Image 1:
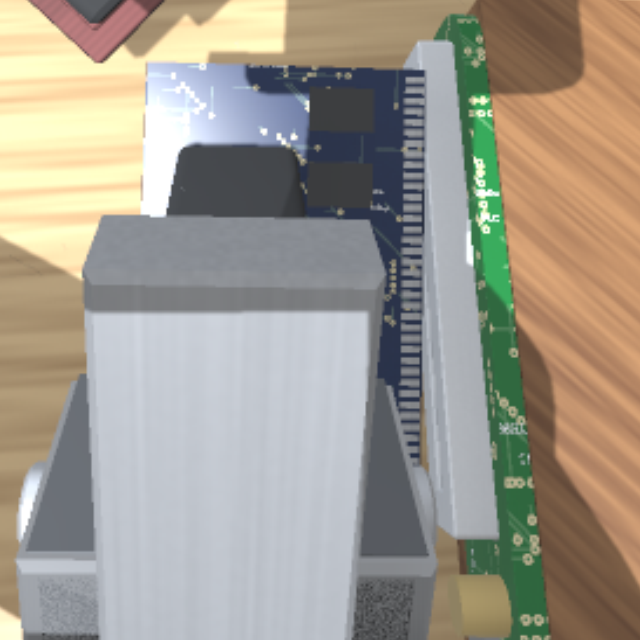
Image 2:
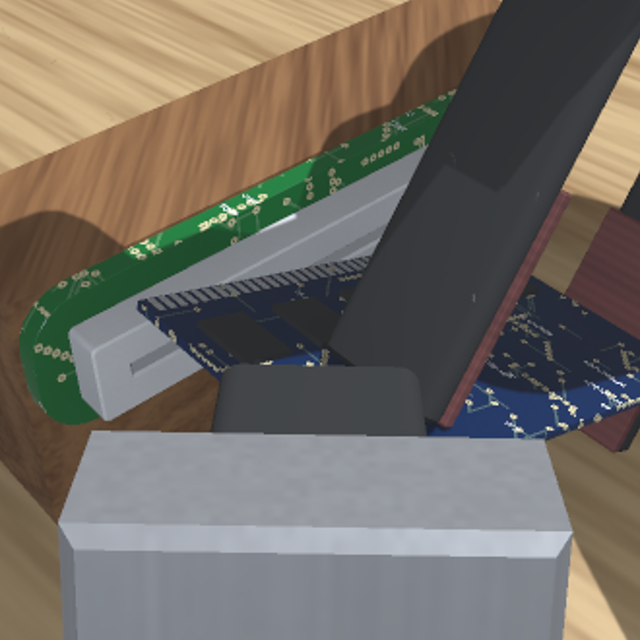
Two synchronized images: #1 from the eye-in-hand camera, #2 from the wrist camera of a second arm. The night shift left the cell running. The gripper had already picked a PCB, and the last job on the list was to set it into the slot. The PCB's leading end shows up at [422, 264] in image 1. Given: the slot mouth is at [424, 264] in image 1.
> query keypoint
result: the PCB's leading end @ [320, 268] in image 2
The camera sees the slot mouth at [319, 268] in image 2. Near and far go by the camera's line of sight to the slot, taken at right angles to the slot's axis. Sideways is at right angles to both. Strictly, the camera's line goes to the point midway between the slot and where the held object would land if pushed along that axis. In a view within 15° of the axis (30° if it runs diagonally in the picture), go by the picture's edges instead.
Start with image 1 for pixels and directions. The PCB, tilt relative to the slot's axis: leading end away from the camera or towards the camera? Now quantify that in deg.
0.0°
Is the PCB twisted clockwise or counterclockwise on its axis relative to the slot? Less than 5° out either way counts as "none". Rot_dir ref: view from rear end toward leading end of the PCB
Clockwise
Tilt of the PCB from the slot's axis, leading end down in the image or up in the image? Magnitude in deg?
Down, 0.4°
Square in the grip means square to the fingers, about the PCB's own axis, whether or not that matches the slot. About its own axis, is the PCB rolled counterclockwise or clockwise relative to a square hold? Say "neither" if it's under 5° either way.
Counterclockwise
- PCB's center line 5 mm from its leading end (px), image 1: [395, 263]
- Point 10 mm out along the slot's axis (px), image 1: [371, 263]
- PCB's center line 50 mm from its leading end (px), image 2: [541, 423]
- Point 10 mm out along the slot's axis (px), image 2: [357, 295]
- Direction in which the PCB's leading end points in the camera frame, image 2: [-0.65, -0.39, 0.65]
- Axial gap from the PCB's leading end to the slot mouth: 0.4 mm
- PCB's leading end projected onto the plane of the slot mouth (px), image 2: [318, 267]
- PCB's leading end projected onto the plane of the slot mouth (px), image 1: [424, 264]
